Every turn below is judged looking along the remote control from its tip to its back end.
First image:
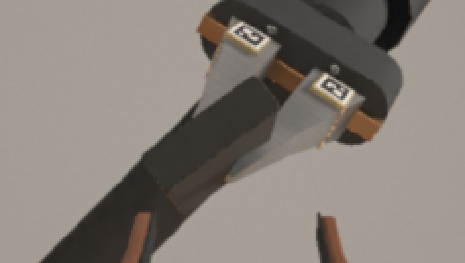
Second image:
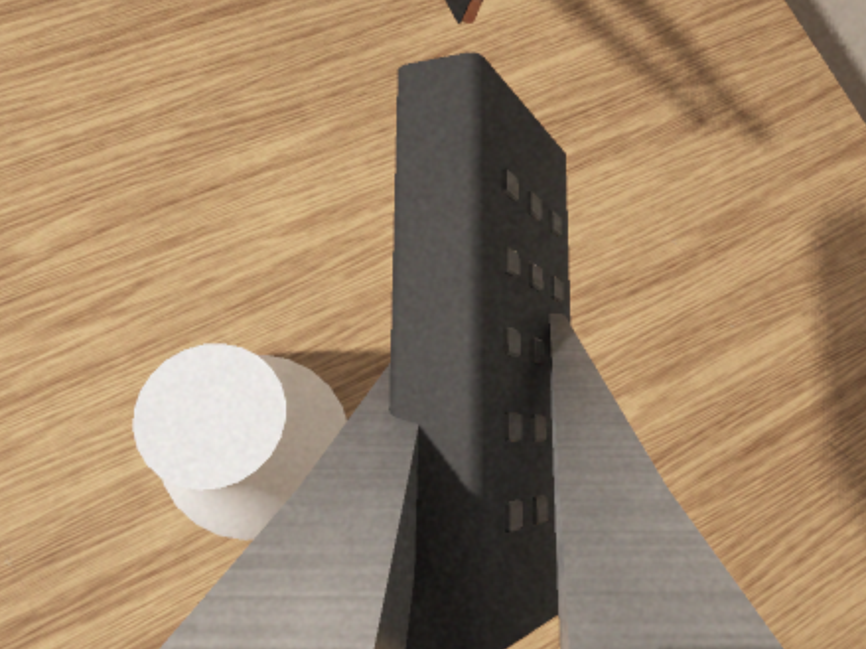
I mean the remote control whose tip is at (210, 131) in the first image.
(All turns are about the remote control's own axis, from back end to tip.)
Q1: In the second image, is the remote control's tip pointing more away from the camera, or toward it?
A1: Away
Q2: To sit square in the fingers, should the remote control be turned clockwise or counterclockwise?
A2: Counterclockwise
